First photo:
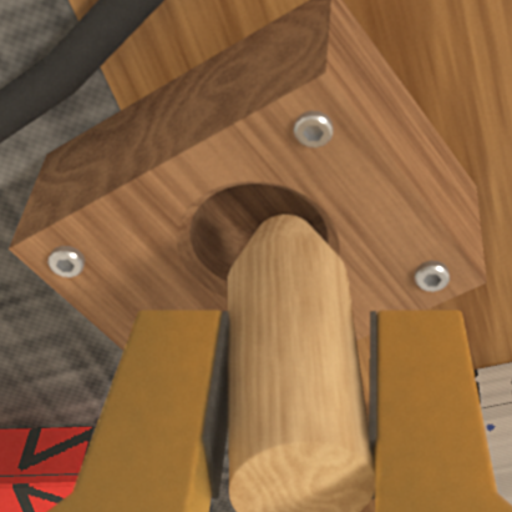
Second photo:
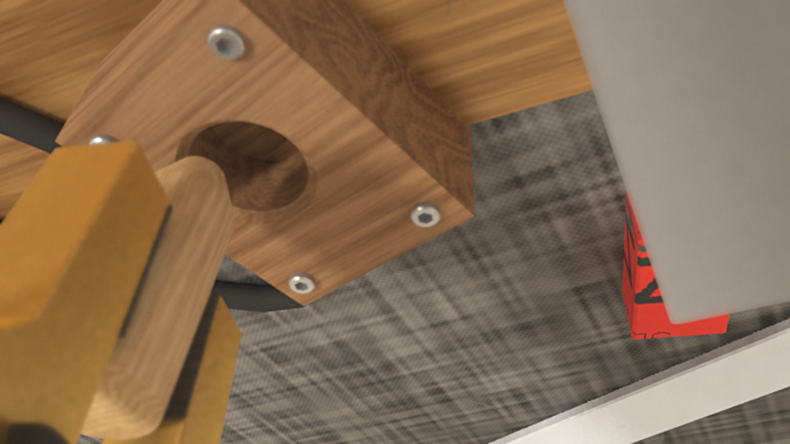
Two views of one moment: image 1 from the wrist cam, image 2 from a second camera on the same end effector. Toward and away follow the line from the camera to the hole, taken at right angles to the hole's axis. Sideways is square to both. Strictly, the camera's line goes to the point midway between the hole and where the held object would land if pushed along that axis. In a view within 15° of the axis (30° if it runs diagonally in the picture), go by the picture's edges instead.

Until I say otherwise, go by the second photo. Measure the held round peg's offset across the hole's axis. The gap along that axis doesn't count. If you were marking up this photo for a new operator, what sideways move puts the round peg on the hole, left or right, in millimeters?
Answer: Right, 6 mm
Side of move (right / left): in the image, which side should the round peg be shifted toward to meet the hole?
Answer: Right
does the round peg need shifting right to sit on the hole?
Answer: yes
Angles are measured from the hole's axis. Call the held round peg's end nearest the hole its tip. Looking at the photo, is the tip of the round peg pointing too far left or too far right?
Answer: It's pointing too far right.
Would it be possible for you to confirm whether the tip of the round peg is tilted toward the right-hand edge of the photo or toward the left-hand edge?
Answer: It is tilted toward the right-hand edge.
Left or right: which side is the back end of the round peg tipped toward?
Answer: Left
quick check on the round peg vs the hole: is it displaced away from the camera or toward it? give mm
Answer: toward the camera, 1 mm
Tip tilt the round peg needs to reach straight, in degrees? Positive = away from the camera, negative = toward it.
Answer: -5°
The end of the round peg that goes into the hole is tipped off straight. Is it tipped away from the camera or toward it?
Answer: away
